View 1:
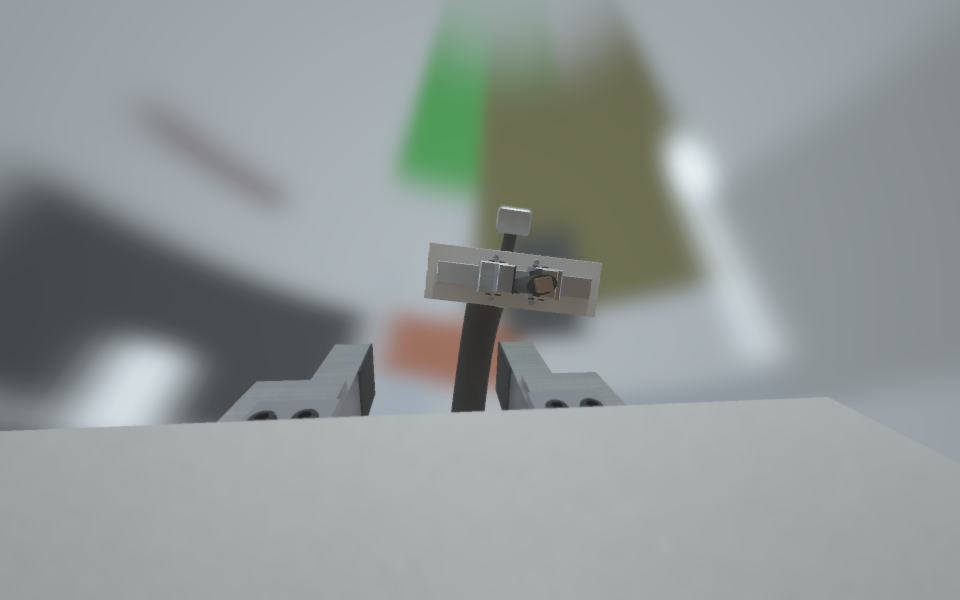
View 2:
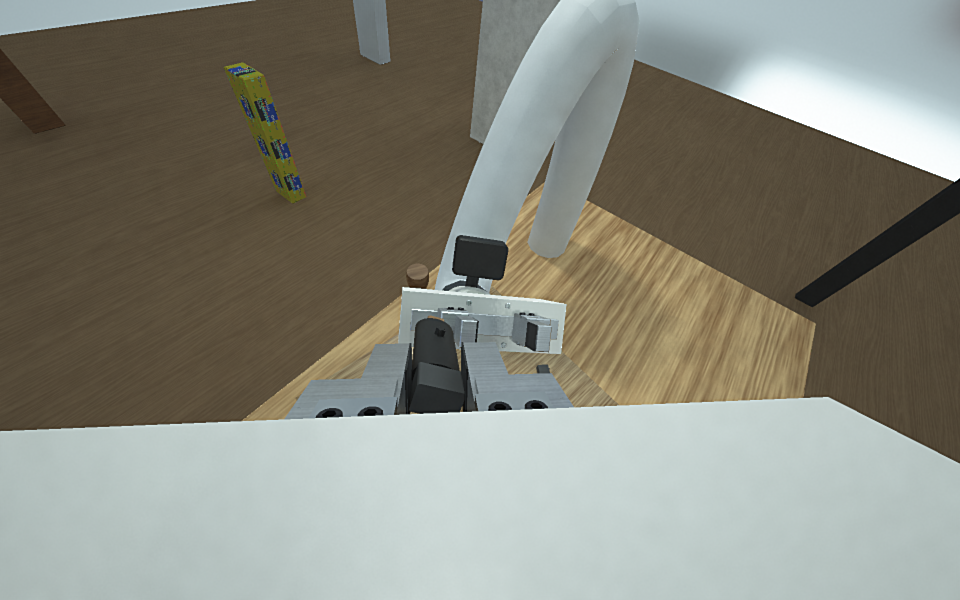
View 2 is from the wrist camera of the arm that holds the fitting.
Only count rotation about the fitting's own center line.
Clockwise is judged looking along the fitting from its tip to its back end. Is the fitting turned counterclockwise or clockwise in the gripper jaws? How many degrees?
counterclockwise, 17°
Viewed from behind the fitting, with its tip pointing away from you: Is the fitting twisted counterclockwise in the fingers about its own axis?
no
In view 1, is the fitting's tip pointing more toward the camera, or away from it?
toward
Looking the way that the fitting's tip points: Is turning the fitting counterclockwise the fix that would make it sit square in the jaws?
yes
